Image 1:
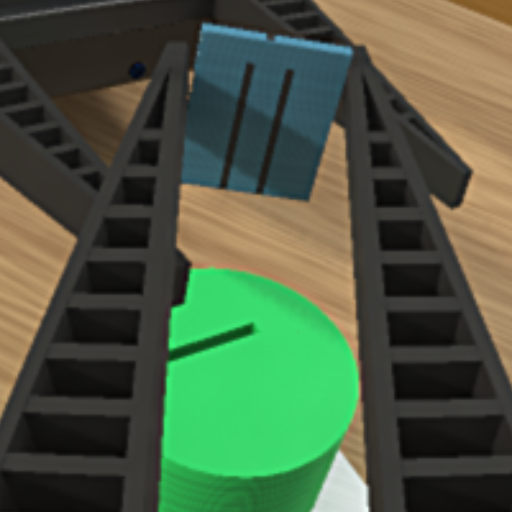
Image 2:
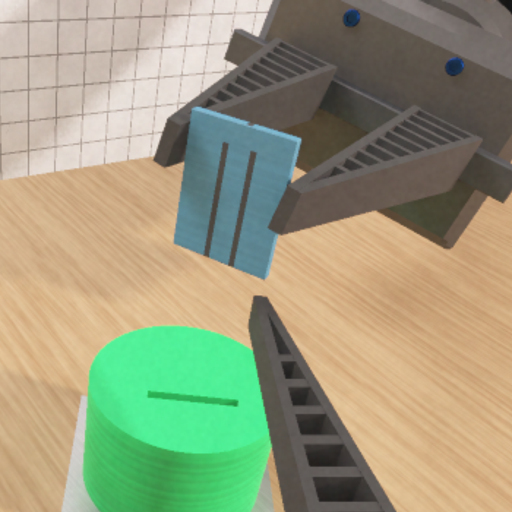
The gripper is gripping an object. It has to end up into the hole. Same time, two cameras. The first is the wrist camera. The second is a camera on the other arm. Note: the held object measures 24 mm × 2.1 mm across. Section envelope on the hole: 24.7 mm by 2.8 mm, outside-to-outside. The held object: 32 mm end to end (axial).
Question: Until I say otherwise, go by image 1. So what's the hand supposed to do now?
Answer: Twist the object 31° counterclockwise, as seen from its tail end. Then slide it straight in.
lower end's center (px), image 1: (241, 189)
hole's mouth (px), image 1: (205, 344)
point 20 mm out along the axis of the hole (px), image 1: (221, 277)
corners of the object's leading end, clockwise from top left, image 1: (174, 175), (308, 194), (308, 202), (173, 183)
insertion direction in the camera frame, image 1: [-0.23, 0.77, 0.59]
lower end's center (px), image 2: (219, 260)
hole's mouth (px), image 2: (193, 398)
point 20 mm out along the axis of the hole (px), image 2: (204, 338)
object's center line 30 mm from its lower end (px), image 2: (243, 132)
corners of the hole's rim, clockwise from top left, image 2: (147, 390), (238, 399), (239, 406), (147, 397)
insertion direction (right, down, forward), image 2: [-0.10, 0.79, 0.60]
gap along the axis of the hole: 43 mm
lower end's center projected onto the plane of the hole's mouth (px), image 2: (193, 399)
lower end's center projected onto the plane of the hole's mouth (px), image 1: (205, 343)
